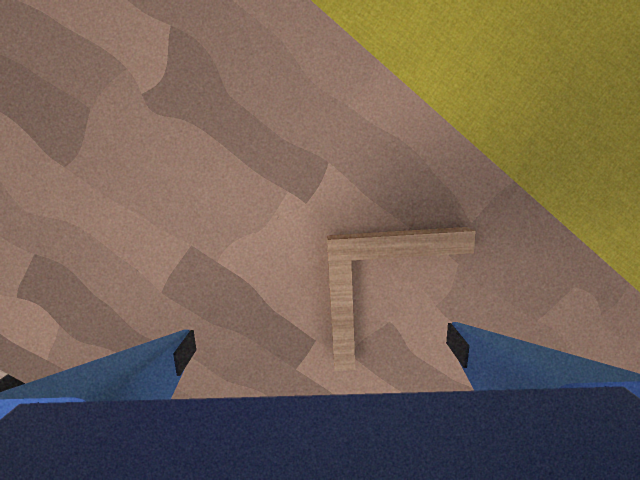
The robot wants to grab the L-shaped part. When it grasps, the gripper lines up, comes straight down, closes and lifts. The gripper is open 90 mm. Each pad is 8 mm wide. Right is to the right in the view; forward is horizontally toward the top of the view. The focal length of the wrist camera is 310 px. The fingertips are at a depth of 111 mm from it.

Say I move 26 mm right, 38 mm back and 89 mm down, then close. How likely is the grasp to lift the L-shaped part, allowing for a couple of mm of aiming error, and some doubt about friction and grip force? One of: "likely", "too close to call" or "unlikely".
unlikely

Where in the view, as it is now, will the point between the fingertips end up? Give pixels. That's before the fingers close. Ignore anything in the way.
(358, 313)

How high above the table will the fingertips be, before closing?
22 mm

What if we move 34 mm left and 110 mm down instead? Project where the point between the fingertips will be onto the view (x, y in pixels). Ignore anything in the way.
(270, 249)

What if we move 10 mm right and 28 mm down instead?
(343, 301)

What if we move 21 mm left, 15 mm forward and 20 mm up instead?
(247, 328)

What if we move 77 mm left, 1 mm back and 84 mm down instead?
(195, 263)

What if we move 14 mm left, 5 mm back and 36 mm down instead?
(290, 304)

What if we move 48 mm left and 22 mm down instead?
(207, 308)

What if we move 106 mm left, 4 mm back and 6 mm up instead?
(6, 358)

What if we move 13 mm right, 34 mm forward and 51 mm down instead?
(345, 217)
